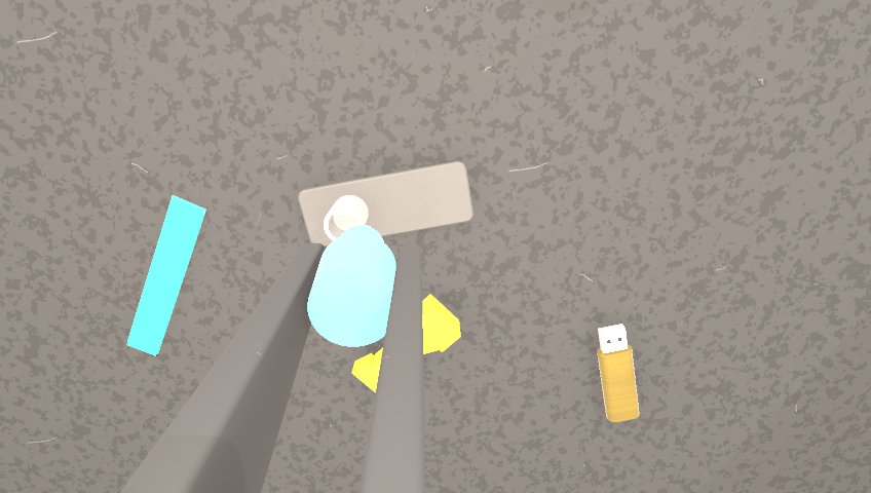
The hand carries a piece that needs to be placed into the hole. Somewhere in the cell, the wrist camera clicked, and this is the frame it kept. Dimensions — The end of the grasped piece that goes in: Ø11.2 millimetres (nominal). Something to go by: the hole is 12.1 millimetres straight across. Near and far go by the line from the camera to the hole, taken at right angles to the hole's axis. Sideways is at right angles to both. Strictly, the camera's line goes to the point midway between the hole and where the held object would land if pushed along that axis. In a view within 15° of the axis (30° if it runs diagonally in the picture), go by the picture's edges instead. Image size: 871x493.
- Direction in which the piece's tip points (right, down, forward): [-0.08, -0.37, 0.93]
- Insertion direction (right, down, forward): [0.00, -0.35, 0.94]
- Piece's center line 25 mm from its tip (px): x=359, y=262
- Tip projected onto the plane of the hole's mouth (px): x=366, y=226

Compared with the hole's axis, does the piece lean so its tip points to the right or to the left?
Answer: Left

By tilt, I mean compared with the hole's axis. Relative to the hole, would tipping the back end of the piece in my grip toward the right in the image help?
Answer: No
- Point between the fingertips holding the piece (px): x=362, y=259
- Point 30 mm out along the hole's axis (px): x=328, y=252
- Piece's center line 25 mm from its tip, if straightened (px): x=352, y=260
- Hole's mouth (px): x=342, y=226
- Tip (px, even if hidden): x=362, y=236
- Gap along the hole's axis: 12.1 mm
